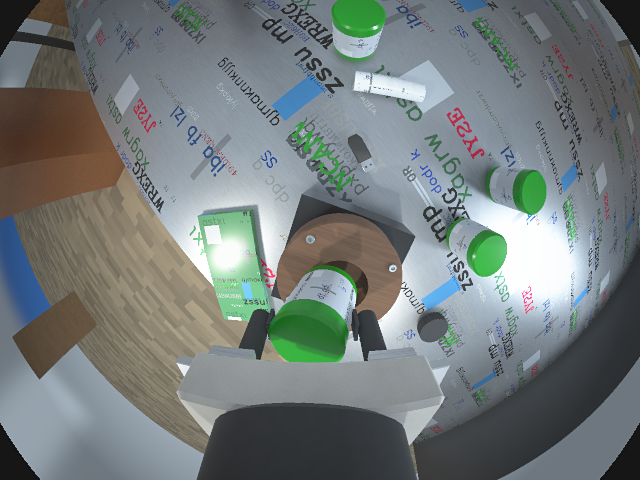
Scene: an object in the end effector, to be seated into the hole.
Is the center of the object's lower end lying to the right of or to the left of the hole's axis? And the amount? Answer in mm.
8 mm left
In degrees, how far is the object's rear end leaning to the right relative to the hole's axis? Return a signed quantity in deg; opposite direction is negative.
-9
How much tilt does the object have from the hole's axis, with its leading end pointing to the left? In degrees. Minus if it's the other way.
-9
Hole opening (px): (338, 287)
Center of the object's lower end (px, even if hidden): (328, 290)
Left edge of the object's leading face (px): (303, 287)
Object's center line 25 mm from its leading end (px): (321, 307)
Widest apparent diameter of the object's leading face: 52 px
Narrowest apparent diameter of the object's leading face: 44 px
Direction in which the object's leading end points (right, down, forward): [0.24, -0.28, 0.93]
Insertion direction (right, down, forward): [0.08, -0.31, 0.95]
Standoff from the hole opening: 5 mm
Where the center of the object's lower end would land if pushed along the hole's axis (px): (328, 287)
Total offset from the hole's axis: 8 mm
